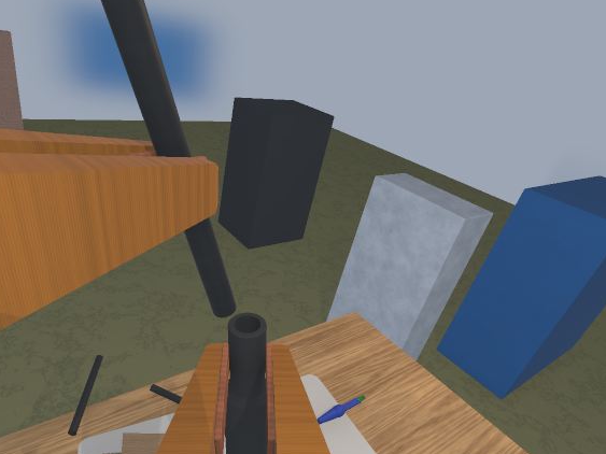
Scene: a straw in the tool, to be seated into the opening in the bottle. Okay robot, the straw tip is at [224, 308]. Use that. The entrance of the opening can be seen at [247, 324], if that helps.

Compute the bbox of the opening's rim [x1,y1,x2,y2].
[233, 315, 260, 332]

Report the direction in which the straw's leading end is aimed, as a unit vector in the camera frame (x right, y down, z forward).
[0.19, 0.76, 0.62]

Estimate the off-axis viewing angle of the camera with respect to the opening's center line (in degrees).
50

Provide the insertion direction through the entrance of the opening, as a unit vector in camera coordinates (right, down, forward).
[0.01, 0.85, 0.52]

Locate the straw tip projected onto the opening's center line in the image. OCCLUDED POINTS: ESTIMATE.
[247, 301]

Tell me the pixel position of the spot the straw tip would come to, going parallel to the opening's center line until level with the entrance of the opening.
[225, 332]

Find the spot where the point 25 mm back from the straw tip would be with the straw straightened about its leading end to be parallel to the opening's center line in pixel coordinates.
[221, 244]

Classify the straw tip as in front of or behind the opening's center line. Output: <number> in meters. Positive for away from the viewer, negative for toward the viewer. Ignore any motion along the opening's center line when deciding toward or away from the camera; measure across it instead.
-0.0041

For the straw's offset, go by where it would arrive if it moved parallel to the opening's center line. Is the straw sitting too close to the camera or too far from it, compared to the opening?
Too close

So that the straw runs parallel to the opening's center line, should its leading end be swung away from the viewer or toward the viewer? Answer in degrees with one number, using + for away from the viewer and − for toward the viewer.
-8

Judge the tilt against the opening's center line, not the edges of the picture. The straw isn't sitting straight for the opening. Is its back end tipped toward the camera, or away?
Toward

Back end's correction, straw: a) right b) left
a
